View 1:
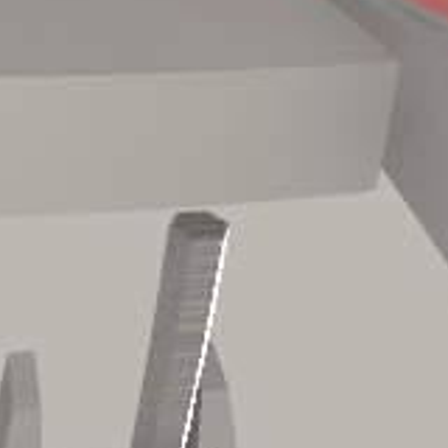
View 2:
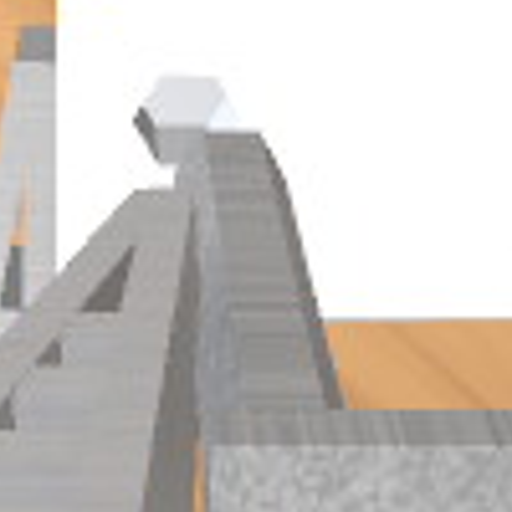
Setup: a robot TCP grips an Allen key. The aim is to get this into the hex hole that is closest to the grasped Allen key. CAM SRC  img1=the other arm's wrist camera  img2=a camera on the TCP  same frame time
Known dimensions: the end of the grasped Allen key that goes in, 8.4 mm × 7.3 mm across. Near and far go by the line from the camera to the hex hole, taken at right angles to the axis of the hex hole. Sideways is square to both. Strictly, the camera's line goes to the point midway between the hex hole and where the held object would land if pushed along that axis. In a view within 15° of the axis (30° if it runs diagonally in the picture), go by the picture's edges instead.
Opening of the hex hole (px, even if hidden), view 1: (234, 129)
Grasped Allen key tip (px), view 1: (199, 223)
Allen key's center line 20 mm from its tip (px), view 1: (178, 347)
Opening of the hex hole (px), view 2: (187, 121)
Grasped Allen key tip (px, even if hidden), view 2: (228, 173)
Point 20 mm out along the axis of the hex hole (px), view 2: (199, 212)
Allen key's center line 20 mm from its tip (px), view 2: (248, 281)
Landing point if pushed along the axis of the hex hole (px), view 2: (218, 114)
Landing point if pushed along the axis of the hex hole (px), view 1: (213, 128)
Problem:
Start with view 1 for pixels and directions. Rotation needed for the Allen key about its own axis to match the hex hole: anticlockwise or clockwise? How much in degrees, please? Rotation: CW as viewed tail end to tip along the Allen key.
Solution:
1° anticlockwise
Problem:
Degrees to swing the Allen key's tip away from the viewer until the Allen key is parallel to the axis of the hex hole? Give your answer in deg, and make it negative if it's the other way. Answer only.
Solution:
0
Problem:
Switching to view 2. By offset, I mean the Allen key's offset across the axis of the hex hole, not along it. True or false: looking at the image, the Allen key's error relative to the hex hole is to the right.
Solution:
True
